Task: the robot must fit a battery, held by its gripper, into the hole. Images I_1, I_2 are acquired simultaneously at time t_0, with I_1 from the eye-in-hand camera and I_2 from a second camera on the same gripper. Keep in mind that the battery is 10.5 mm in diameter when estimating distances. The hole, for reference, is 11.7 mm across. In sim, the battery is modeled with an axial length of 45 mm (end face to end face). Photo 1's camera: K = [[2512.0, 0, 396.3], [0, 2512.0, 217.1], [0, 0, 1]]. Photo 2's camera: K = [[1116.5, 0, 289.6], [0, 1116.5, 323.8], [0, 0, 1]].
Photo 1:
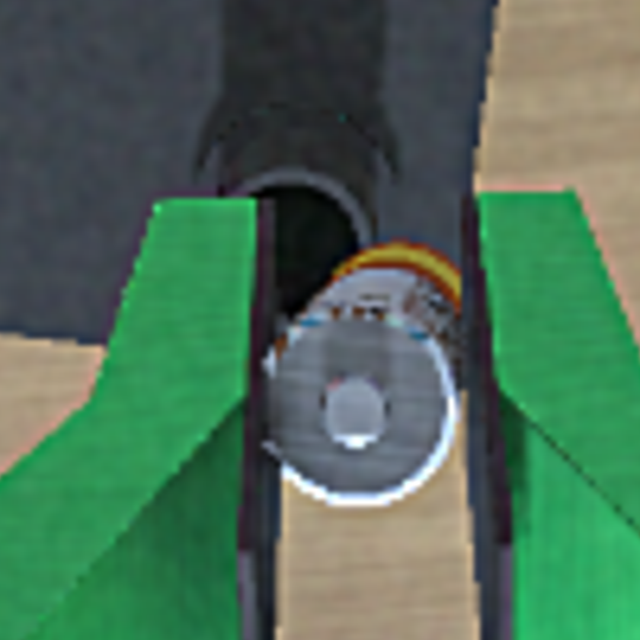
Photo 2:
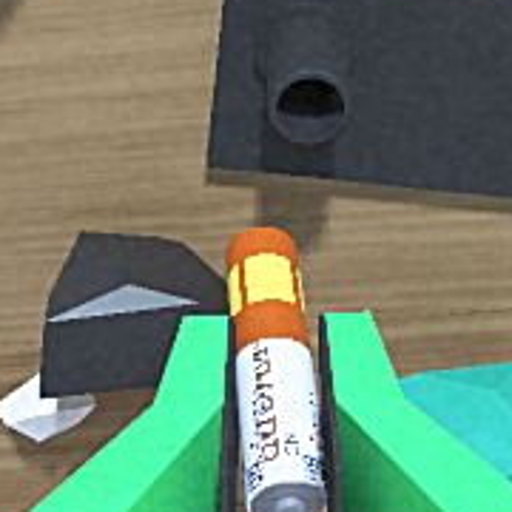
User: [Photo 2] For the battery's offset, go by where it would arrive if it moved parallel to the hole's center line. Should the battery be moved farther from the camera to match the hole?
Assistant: No
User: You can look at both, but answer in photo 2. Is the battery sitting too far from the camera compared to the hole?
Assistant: Yes
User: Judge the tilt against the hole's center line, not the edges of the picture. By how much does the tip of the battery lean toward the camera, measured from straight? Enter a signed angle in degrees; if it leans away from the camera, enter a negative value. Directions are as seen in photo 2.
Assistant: 6.9°
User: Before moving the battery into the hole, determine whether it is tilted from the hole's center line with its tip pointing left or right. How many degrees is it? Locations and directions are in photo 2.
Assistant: 3.7° left
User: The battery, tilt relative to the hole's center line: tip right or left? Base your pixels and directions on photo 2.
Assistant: Left
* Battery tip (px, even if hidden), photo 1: (400, 315)
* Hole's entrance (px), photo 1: (290, 250)
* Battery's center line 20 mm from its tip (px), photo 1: (383, 350)
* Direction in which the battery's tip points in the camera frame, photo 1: [0.05, -0.07, 1.00]
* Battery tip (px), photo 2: (261, 250)
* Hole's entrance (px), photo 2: (310, 108)
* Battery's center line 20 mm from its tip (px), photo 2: (272, 354)
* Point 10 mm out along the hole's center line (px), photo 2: (312, 140)
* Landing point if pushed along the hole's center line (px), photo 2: (259, 122)
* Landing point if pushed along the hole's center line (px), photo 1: (393, 219)
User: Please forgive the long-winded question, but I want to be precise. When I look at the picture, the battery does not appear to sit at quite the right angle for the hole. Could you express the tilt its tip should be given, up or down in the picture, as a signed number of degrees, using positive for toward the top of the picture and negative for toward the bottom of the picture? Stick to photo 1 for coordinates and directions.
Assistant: +6.7°
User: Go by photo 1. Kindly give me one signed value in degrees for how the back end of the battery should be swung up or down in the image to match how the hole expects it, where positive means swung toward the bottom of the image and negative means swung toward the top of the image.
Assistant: +6.7°
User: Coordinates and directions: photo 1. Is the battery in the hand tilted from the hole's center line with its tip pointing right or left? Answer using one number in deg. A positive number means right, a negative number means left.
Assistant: 4.0
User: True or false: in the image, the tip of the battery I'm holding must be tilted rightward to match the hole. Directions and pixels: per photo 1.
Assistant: False
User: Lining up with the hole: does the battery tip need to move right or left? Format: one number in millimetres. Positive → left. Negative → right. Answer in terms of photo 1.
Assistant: 8.6
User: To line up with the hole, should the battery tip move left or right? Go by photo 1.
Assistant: Left
